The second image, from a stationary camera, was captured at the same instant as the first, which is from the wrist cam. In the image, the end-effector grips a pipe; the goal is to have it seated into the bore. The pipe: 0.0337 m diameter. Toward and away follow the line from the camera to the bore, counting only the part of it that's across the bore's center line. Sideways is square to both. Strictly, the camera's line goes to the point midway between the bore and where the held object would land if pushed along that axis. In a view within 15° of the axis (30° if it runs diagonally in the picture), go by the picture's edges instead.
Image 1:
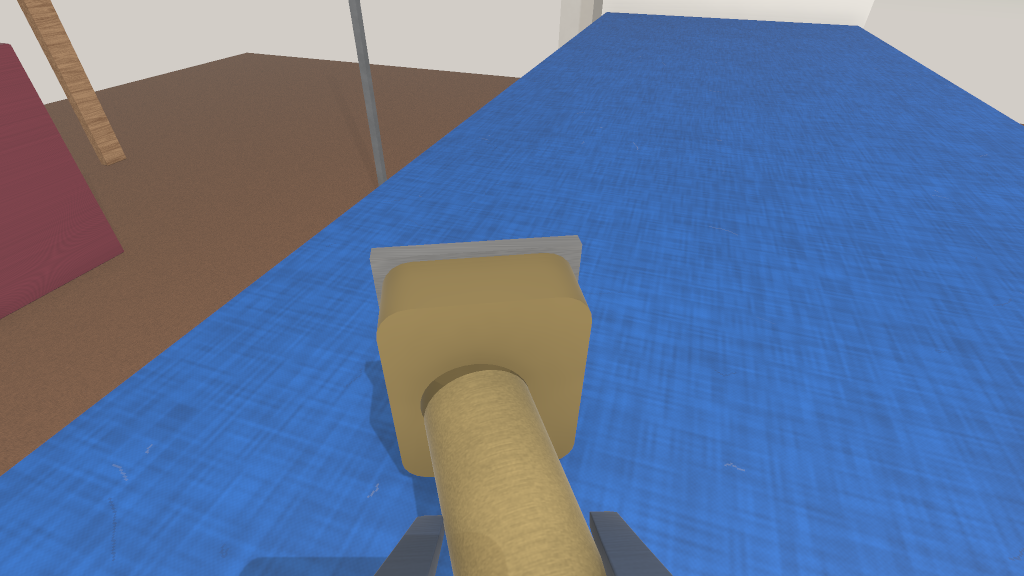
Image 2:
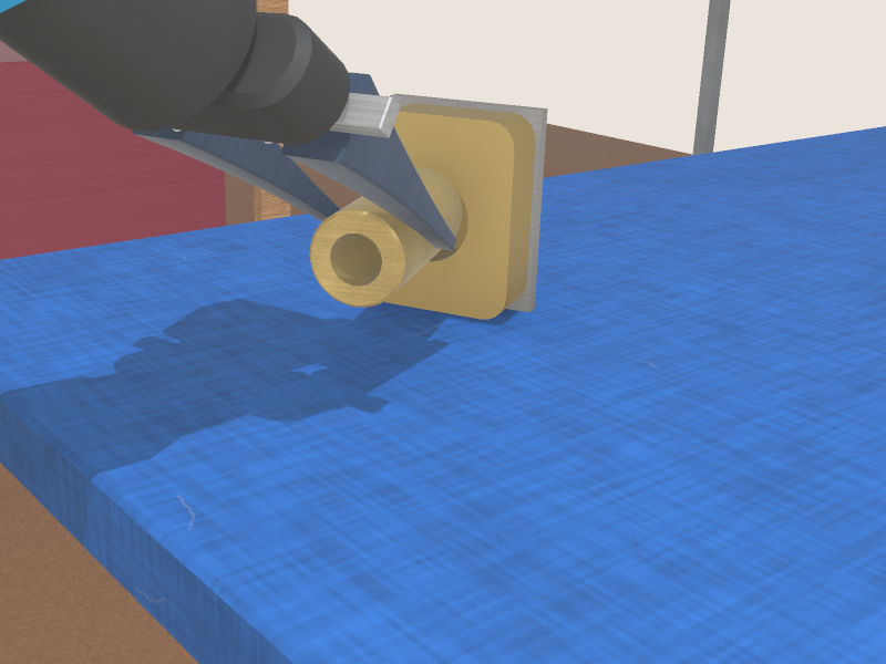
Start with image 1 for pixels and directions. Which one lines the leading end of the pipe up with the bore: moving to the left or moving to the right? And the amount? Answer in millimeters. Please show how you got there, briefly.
Tip at (478, 409), bore at (476, 403)
Gap along the axis ≈ 6.6 mm
Pushed straight in, it lands at (476, 393)
Its miss has a component of 1.7 px to the right
Scale that way ≈ 3.09 px/mm
Offset = 1.7 / 3.09 = 0.6 mm
So: Left, 0.6 mm

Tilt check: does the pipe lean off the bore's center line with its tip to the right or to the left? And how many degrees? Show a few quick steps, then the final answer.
Tip at (478, 409)
30 mm back along its center line: (505, 496)
If it were straight, that would be at (488, 500)
The difference has a component of 17.1 px to the right
At about 3.82 px/mm, that's 17.1 / 3.82 = 4.5 mm
Its rear end leans asin(4.5 / 30) = 9° that way, so its tip points to the left
So: Left, 9°

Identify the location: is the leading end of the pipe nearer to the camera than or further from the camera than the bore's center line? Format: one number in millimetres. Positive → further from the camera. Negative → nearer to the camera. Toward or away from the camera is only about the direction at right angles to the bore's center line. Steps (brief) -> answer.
Image 1: tip at (478, 409), bore at (476, 403)
Image 2: tip at (420, 210), bore at (426, 218)
Let g be the gap along the axis, d the offset away from image 1's camera, and s the offset to the right in image 1
s ≈ 0.5 mm
In image 1 it looks 2.0 mm out along the axis: 0.76 g + 0.65 d = 2.0
In image 2 it looks -3.8 mm across the axis (down is positive): 0.88 d + 0.48 s = -3.8
Solving: g = 6.6 mm, d = -4.6 mm
So: -4.6
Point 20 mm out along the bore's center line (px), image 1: (481, 455)
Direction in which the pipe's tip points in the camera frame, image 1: [-0.29, -0.57, 0.77]
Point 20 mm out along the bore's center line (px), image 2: (405, 228)
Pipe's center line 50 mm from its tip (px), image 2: (380, 240)
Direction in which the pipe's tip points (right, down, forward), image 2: [0.27, -0.31, 0.91]
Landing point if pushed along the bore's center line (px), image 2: (427, 206)
